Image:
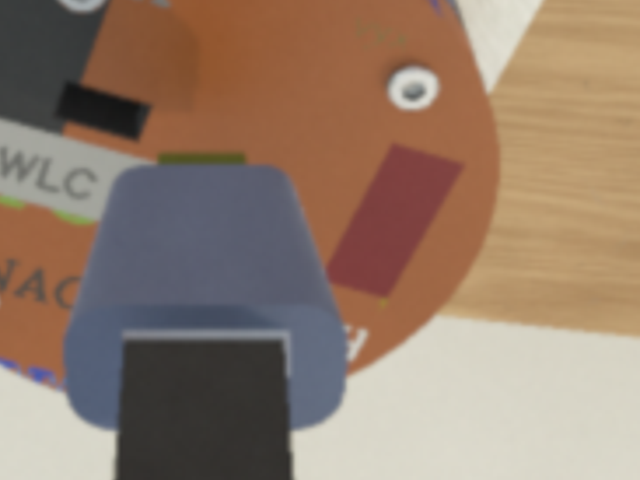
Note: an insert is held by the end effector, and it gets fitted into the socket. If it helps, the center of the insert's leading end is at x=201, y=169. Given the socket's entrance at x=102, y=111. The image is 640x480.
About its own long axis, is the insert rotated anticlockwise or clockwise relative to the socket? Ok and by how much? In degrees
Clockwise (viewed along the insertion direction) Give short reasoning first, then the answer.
Across its tip, its midline runs from x=159, y=170 to x=242, y=169
Matched to the socket, that would run from x=162, y=158 to x=240, y=180
So it's rolled about 19° anticlockwise
Answer: anticlockwise, 19°

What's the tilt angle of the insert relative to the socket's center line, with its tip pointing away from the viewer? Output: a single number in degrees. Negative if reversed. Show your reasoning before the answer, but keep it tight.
Tip at x=201, y=169
20 mm back along its center line: x=203, y=278
If it were straight, that would be at x=200, y=285
The difference has a component of 6.9 px toward the viewer
At about 7.05 px/mm, that's 6.9 / 7.05 = 1.0 mm
Its tail end leans asin(1.0 / 20) = 3° that way, so its tip points away from the viewer
Answer: 3

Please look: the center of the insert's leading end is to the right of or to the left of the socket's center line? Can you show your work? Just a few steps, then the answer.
Tip at x=201, y=169, socket at x=102, y=111
Gap along the axis ≈ 8.8 mm
Pushed straight in, it lands at x=201, y=127
Its miss has a component of 100.3 px to the right
Scale that way ≈ 7.99 px/mm
Offset = 100.3 / 7.99 = 12.6 mm
Answer: right

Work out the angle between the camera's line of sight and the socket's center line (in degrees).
35°

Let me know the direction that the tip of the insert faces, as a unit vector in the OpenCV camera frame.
[-0.01, -0.50, 0.87]
